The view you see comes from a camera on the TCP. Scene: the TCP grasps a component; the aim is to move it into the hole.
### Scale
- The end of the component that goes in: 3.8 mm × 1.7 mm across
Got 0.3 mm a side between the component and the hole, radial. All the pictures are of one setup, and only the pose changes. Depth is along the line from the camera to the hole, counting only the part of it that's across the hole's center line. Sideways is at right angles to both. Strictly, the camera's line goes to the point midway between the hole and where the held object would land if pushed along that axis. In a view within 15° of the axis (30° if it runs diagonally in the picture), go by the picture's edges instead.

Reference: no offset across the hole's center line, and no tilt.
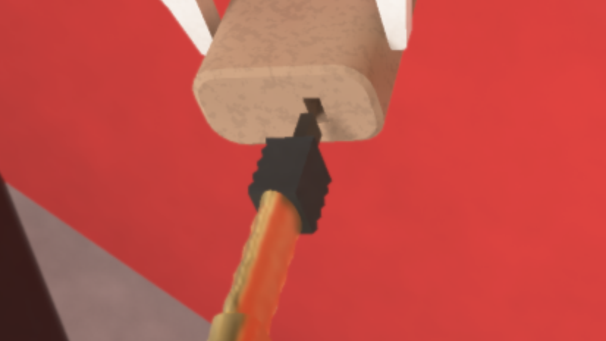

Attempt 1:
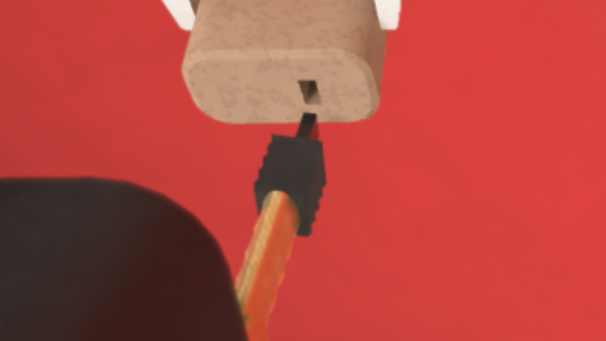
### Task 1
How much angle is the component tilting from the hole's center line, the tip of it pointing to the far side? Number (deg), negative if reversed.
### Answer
3
